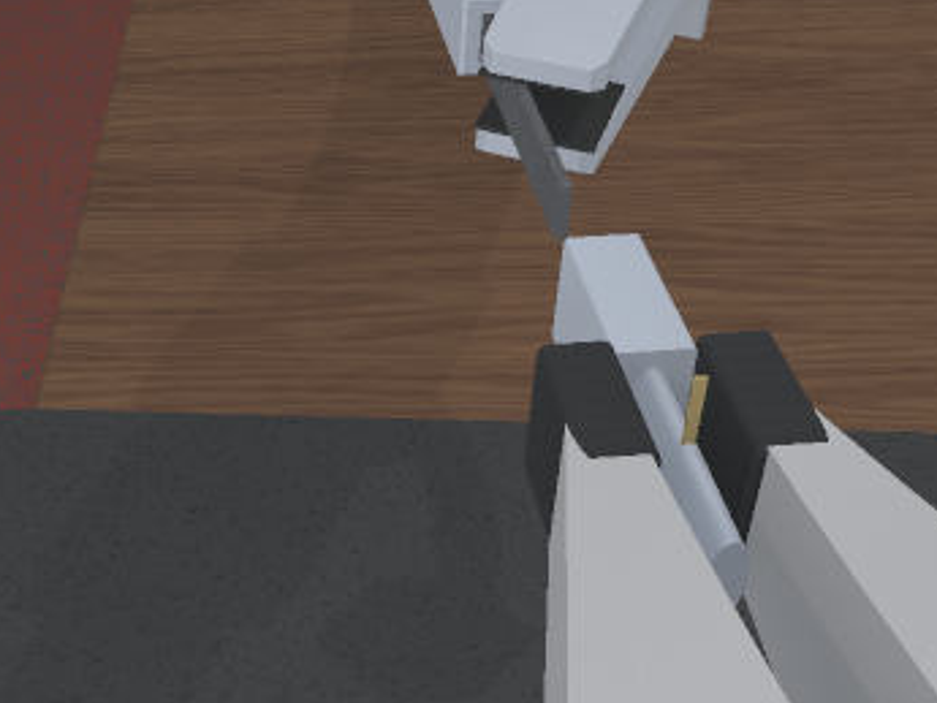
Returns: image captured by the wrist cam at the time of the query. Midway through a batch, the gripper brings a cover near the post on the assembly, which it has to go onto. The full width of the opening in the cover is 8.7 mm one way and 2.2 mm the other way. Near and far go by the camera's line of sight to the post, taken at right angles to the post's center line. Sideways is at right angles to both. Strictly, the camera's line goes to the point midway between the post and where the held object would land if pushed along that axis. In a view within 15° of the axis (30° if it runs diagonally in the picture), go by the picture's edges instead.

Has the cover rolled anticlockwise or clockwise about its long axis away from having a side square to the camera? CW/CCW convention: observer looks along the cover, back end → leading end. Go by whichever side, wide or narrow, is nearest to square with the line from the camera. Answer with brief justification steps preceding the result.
Across its leading end, its midline runs from (557, 288) to (631, 283)
Square to the camera, that would run from (558, 300) to (630, 271)
So it's rolled about 24° clockwise
Answer: clockwise

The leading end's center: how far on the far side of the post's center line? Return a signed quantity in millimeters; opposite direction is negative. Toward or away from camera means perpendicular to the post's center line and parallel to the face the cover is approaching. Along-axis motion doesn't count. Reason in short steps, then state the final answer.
Leading end at (594, 286), post at (564, 213)
Gap along the axis ≈ 11.3 mm
Pushed straight on, it lands at (569, 230)
Its miss has a component of 17.6 px further from the camera
Scale that way ≈ 6.17 px/mm
Offset = 17.6 / 6.17 = 2.9 mm
Answer: 2.9

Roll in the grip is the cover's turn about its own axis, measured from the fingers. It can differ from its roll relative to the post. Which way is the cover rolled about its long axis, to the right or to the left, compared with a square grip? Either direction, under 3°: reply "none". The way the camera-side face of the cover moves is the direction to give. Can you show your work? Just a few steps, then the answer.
Across its leading end, its midline runs from (557, 288) to (631, 283)
Square in the fingers, that would run from (557, 288) to (631, 283)
So it's rolled about 0°
Answer: none

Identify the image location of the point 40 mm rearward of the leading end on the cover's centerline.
(707, 542)

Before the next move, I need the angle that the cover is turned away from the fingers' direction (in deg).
0°

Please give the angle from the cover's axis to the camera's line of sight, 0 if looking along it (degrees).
42°

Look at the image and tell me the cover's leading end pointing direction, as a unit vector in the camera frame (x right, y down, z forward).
[-0.07, -0.55, 0.83]

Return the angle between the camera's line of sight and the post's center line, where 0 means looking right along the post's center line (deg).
39°

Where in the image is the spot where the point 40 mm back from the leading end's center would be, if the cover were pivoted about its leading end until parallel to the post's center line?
(706, 542)
